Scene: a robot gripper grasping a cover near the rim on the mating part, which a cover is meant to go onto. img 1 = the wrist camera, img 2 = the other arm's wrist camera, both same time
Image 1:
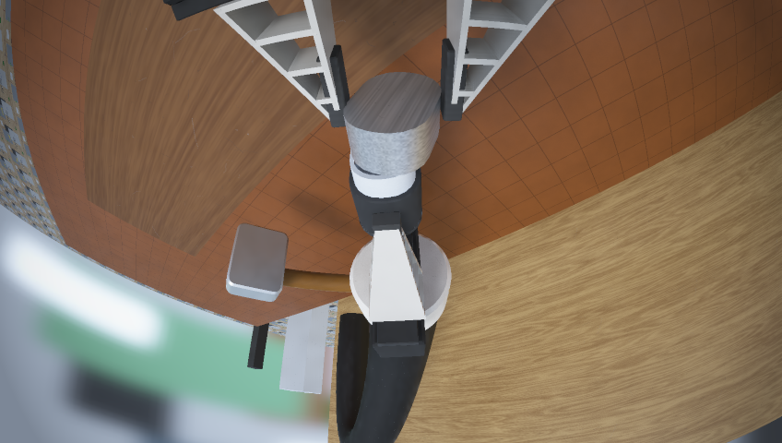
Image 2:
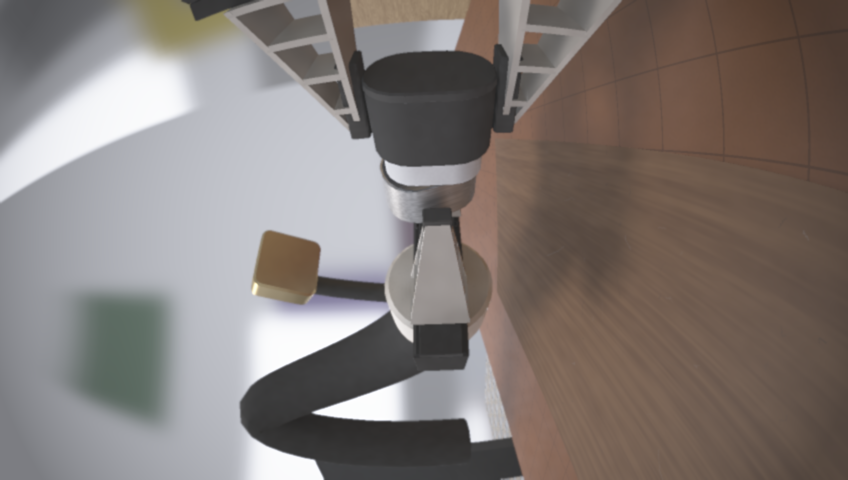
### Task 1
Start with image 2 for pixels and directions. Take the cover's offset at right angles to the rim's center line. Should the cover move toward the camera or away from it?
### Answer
toward
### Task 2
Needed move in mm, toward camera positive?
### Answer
6.2 mm
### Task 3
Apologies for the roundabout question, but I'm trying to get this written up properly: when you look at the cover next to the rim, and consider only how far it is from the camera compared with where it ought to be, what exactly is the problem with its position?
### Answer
It's too far from the camera
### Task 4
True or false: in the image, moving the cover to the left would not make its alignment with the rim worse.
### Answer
False
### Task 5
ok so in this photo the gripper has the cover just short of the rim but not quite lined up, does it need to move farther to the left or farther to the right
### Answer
farther to the right
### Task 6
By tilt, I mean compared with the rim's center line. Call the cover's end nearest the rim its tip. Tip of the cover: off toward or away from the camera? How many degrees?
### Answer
Toward, 2°
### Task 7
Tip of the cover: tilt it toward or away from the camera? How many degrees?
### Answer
Away, 2°
